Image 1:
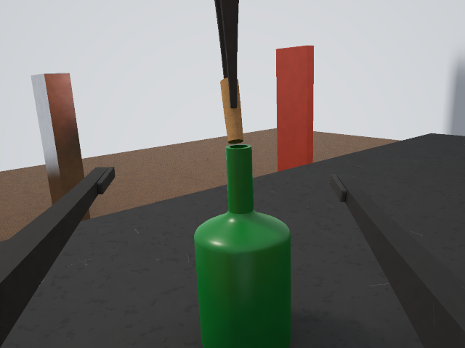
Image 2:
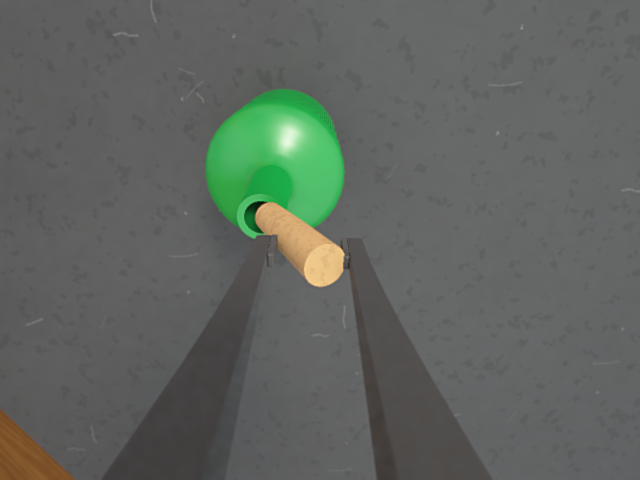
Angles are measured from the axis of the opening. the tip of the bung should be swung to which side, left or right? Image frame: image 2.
right

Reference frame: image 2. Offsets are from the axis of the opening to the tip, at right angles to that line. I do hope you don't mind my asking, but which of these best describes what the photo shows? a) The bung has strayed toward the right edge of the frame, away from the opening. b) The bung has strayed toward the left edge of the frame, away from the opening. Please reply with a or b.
a

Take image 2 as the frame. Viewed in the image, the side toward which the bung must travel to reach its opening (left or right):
Left

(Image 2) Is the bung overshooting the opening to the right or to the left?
right

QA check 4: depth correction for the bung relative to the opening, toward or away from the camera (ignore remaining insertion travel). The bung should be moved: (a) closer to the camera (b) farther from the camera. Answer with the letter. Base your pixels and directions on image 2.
b
